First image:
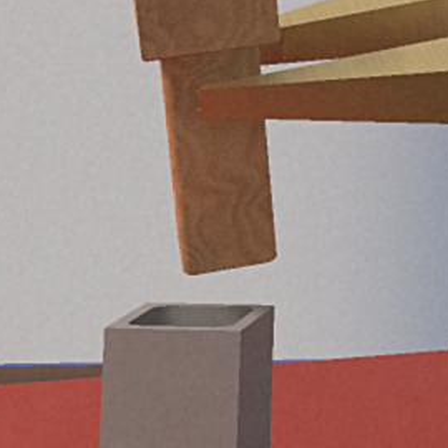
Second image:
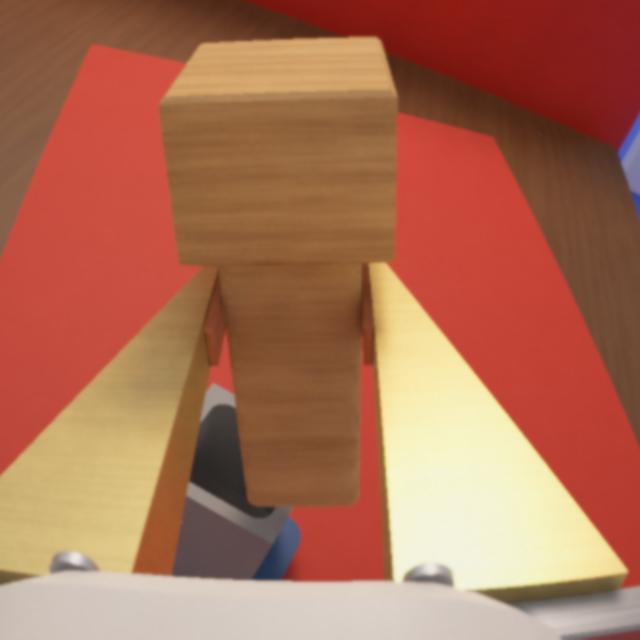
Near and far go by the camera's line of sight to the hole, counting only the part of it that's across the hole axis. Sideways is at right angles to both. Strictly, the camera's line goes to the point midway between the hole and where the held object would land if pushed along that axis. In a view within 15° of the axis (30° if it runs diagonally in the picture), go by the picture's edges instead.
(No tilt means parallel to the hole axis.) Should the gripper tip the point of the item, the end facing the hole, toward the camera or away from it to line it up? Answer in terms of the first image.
Toward the camera

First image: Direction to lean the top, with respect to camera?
Away from the camera.

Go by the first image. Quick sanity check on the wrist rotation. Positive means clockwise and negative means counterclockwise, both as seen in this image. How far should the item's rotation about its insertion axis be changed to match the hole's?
20.3°

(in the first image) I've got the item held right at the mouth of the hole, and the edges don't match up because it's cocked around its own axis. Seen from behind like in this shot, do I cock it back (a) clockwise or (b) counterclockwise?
a

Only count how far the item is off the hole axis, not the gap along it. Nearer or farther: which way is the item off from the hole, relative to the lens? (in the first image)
Farther

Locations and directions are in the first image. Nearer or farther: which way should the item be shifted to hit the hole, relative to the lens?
Nearer

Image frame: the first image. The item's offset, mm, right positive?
8.9 mm

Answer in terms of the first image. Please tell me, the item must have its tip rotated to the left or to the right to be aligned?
To the left.

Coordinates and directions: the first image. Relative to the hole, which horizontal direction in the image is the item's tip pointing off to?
Right
